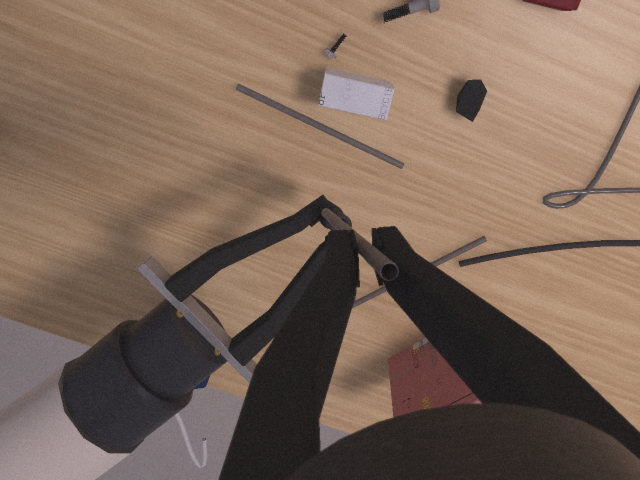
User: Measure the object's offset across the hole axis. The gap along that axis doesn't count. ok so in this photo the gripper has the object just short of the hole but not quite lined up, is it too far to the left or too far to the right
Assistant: too far to the left
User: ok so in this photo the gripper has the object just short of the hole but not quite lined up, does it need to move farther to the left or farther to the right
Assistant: farther to the right
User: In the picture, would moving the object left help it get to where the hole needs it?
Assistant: No
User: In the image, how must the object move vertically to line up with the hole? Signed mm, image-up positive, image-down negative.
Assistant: -7.2 mm
